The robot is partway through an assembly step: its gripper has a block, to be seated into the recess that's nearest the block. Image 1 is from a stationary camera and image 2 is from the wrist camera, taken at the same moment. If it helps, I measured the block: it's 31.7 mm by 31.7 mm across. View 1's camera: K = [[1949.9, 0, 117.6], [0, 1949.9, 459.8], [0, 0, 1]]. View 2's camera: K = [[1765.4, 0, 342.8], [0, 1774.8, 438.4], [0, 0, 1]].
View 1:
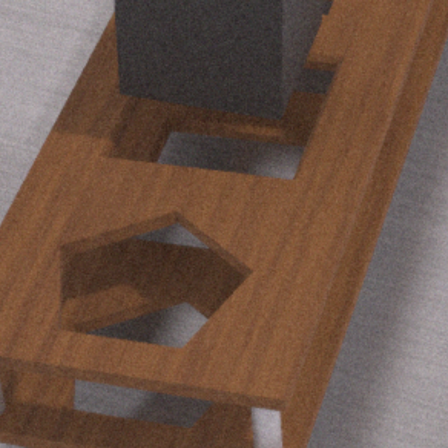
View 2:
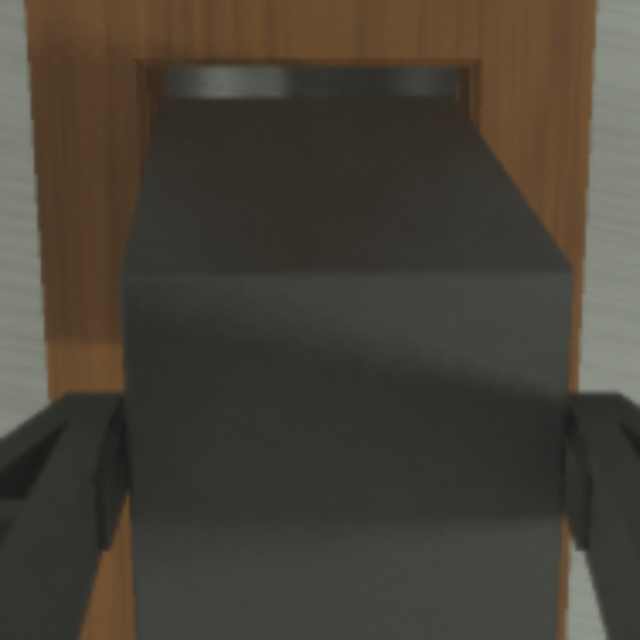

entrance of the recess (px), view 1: [224, 105]
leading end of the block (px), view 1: [222, 58]
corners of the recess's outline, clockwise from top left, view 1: [162, 41], [338, 59], [291, 175], [106, 153]
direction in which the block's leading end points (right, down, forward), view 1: [0.05, 0.67, 0.74]
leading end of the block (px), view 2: [308, 240]
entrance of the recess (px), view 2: [309, 228]
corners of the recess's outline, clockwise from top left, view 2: [145, 68], [472, 68], [464, 380], [157, 380]
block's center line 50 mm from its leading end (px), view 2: [331, 383]
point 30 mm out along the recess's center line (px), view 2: [304, 299]
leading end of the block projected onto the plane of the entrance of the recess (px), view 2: [309, 218]
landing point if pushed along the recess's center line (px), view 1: [225, 101]
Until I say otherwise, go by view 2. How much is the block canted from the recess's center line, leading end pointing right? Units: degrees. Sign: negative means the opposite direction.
-3
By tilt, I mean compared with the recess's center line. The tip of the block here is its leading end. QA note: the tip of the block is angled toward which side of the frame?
Left
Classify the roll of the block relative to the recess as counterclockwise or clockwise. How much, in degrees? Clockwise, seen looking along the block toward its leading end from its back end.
0°
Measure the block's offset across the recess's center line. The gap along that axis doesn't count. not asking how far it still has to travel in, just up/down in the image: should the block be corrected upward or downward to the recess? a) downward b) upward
a
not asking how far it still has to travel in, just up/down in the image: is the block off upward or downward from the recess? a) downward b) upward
b
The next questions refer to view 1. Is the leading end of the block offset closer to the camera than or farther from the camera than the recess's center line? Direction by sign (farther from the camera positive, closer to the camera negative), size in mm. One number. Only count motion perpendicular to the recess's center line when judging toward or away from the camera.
+1
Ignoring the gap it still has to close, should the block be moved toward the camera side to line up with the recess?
Yes
